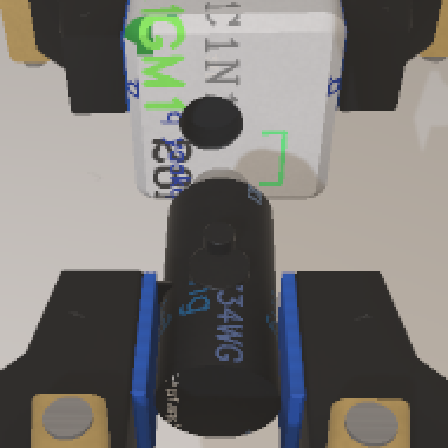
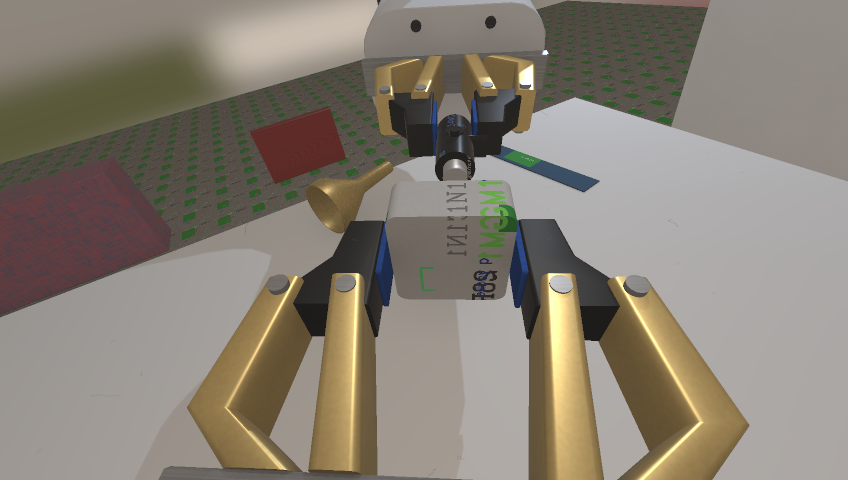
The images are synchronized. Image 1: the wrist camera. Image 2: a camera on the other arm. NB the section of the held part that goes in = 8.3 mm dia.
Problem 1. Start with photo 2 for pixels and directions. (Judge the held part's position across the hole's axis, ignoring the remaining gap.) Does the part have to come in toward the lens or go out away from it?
out
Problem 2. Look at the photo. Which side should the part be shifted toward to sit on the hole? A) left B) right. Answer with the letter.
B
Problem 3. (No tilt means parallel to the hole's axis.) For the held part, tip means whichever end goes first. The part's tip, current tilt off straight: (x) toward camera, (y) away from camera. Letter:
x
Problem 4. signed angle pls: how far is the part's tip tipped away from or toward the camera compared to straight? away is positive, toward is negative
-2.7°
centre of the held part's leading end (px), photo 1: (220, 190)
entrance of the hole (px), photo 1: (211, 123)
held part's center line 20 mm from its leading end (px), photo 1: (218, 299)
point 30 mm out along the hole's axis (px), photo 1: (207, 255)
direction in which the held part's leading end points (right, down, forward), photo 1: [0.06, -0.75, 0.65]
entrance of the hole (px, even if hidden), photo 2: (461, 223)
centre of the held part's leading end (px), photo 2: (455, 178)
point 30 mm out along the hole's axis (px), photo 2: (459, 166)
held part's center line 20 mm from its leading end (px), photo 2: (454, 149)
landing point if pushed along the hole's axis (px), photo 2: (456, 217)
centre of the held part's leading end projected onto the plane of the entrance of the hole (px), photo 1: (221, 110)
